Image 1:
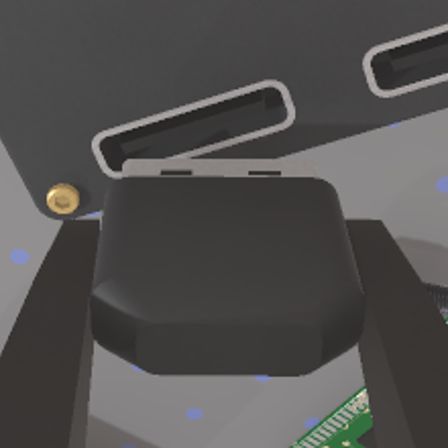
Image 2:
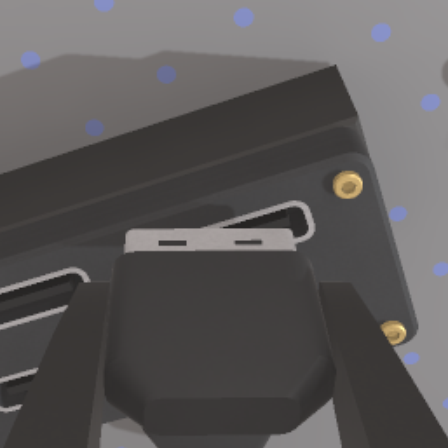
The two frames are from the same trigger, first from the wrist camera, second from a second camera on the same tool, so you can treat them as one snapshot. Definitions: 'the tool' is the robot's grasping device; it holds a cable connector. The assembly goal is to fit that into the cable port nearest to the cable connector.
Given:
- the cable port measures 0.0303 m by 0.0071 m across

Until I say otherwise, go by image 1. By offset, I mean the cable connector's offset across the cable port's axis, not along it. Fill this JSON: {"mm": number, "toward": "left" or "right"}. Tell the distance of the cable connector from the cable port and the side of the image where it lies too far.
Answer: {"mm": 4, "toward": "right"}

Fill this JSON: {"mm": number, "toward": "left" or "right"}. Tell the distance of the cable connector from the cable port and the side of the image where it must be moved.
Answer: {"mm": 4, "toward": "left"}

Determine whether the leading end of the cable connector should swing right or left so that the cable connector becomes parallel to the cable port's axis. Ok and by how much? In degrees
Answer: 0 deg

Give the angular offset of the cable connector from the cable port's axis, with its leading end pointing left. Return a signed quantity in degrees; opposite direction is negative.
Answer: 0

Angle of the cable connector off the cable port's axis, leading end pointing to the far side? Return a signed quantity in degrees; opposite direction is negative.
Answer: 4

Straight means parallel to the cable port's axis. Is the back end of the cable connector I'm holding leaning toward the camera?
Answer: Yes.

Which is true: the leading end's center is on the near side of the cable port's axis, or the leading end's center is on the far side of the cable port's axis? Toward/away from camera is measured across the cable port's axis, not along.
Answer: Far side

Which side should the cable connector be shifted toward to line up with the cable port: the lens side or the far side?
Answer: the lens side

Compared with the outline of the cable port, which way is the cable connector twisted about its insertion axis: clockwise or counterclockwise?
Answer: It's twisted clockwise.

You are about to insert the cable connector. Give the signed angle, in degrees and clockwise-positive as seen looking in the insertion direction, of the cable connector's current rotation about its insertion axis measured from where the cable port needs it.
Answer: +20°

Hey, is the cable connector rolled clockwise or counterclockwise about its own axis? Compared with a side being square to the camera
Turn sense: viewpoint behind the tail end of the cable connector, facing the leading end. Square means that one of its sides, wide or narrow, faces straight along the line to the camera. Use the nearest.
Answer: Clockwise
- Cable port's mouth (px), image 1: (192, 130)
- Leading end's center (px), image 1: (219, 176)
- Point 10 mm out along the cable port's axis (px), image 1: (193, 165)
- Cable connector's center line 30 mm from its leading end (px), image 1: (226, 299)
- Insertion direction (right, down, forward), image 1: [0.00, -0.49, 0.87]
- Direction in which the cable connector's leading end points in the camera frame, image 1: [0.01, -0.44, 0.90]
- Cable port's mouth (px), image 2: (228, 241)
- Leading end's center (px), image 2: (208, 242)
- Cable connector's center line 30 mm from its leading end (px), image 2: (218, 366)
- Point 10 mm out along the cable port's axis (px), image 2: (231, 273)
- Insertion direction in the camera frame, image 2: [0.00, -0.49, 0.87]
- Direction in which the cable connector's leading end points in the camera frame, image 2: [-0.01, -0.55, 0.84]
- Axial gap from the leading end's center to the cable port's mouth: 7 mm
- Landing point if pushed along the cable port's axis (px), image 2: (207, 222)
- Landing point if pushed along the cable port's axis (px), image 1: (217, 153)

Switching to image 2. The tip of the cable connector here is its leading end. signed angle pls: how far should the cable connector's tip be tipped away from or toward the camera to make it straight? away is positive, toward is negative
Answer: +4°

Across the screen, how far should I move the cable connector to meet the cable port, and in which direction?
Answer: 4 mm to the right
